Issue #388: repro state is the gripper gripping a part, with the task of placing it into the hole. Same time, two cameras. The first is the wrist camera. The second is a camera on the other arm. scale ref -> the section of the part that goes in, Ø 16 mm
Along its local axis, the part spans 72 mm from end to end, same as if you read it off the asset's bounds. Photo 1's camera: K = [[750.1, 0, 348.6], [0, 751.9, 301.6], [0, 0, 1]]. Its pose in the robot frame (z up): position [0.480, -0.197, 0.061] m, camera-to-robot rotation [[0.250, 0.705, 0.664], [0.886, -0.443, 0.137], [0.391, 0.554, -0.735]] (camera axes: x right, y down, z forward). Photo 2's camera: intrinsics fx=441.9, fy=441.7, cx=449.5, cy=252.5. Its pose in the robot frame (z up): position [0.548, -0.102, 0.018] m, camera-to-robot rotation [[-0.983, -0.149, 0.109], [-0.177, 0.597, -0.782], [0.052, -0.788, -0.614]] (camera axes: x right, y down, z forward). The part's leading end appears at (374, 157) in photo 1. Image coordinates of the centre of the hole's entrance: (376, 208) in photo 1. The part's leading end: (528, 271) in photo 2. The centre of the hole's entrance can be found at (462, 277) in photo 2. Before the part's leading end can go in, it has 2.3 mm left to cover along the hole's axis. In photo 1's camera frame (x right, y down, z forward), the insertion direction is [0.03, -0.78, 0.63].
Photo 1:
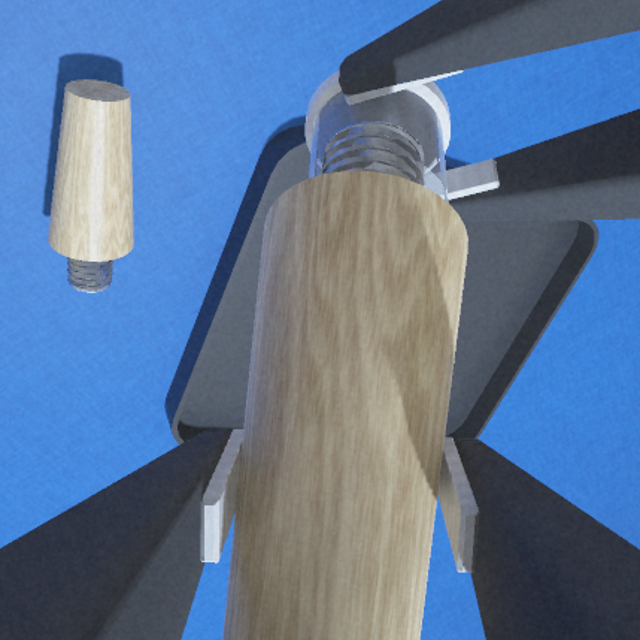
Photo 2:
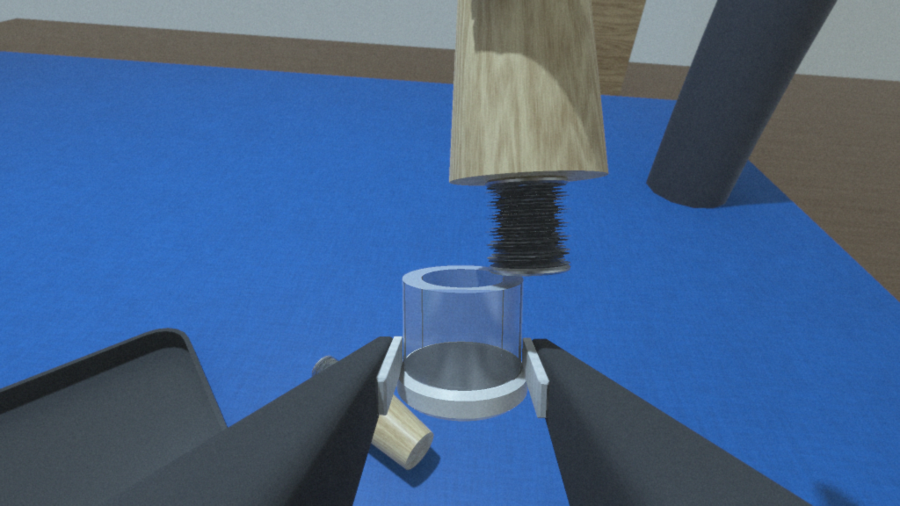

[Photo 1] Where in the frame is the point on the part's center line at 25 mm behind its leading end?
(360, 288)
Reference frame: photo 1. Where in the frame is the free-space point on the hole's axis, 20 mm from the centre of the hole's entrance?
(376, 299)
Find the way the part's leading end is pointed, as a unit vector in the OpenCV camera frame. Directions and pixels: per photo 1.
[0.10, -0.82, 0.56]
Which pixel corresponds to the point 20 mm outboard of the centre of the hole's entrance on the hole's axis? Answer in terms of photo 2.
(463, 176)
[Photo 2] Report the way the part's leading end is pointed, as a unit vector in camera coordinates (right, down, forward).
[0.04, 1.00, 0.08]
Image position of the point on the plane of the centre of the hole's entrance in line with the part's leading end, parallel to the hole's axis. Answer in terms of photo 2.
(528, 282)
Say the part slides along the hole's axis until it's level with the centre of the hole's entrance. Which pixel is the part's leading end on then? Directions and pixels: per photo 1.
(374, 147)
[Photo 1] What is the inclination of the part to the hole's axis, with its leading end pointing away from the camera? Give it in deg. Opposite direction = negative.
-4
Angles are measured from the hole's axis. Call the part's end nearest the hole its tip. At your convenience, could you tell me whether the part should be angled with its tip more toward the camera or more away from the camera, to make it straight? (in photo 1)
Away
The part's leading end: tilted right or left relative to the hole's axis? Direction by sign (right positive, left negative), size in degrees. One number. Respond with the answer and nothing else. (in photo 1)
4
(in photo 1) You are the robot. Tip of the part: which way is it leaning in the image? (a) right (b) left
a
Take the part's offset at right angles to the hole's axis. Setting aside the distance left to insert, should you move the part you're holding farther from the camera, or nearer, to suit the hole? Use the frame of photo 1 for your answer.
Farther
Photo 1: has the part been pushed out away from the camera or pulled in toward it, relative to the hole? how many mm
pulled in toward the camera, 13.1 mm
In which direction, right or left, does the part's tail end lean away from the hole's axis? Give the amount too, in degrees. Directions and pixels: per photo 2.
3 degrees left
